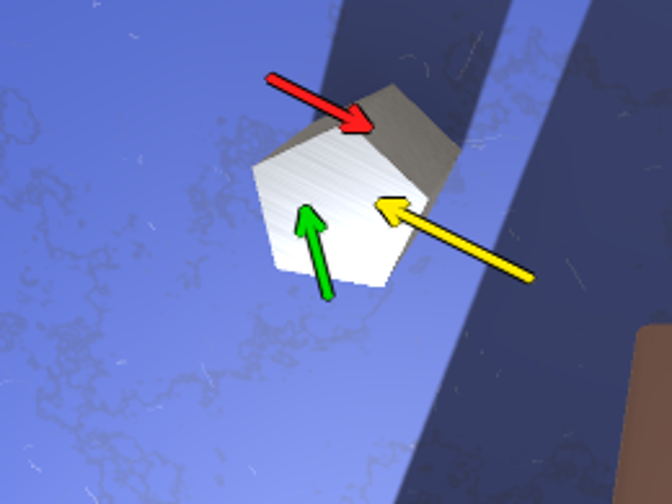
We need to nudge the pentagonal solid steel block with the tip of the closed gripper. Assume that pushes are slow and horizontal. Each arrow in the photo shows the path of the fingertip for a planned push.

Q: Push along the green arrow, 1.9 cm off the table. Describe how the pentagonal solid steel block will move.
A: It slides, and turns clockwise by about 25° (seen from above).
